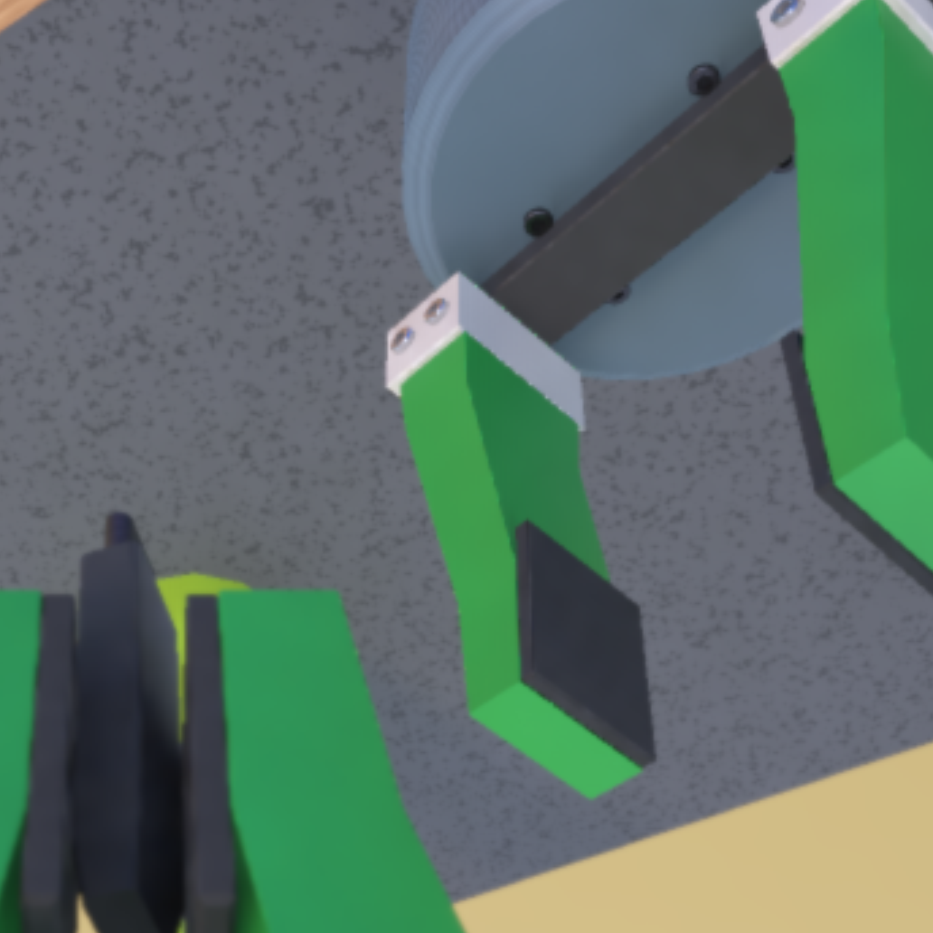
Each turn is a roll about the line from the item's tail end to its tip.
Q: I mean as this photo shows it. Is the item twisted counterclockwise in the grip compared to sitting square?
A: Yes

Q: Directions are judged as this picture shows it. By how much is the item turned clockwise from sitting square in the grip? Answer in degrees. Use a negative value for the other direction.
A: -18.8

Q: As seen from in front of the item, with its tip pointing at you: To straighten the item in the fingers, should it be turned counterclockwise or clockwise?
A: Counterclockwise
